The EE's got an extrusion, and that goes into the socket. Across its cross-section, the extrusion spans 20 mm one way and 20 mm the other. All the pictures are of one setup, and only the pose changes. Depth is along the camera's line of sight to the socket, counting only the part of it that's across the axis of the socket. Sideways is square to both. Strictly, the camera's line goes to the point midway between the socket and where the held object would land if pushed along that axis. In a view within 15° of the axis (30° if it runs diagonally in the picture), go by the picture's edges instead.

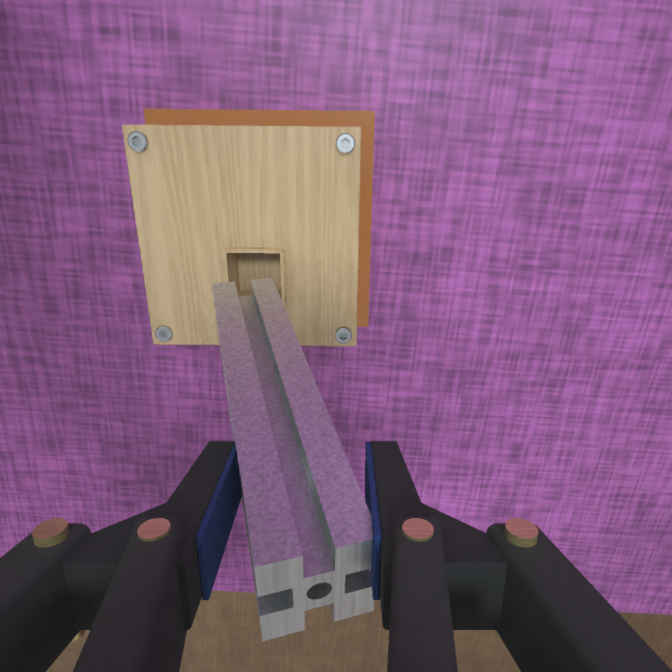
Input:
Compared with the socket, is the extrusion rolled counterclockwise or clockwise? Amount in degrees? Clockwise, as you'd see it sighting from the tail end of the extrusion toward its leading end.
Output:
0°
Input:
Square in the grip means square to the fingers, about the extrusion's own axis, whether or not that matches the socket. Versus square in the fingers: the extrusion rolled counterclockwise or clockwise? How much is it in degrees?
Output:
1° clockwise
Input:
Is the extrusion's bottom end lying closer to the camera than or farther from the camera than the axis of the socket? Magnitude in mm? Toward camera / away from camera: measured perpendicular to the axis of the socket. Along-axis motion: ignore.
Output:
3 mm farther
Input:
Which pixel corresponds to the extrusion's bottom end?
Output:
(244, 307)
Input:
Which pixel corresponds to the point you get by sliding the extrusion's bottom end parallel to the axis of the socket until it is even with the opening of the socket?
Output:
(255, 288)

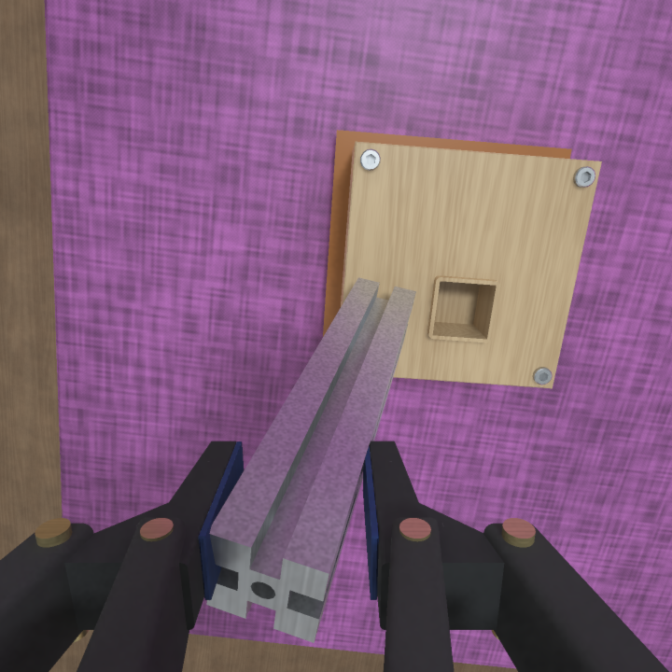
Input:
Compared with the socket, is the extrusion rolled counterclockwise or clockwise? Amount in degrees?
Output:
6° clockwise
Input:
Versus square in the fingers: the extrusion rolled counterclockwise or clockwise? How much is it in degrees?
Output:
8° clockwise
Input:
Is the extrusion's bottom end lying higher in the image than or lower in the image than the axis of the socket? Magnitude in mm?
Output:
2 mm higher
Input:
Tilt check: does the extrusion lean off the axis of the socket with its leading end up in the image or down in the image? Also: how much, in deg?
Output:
12° up
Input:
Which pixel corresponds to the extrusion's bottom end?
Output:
(381, 310)
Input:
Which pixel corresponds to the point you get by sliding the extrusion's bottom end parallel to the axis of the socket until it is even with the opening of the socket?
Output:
(379, 304)

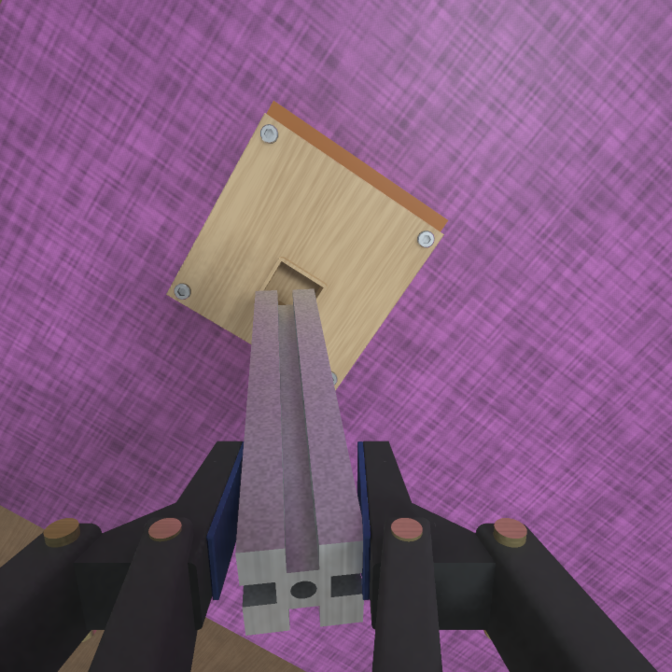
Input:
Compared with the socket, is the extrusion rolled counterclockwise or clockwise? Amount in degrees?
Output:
33° counterclockwise
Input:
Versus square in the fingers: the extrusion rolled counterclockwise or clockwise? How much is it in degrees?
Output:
1° clockwise
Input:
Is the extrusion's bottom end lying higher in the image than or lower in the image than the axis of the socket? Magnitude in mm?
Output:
0 mm
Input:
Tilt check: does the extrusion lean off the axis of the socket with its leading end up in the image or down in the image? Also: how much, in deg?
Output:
9° up
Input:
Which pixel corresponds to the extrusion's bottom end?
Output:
(286, 316)
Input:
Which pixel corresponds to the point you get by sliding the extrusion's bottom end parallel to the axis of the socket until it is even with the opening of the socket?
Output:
(295, 295)
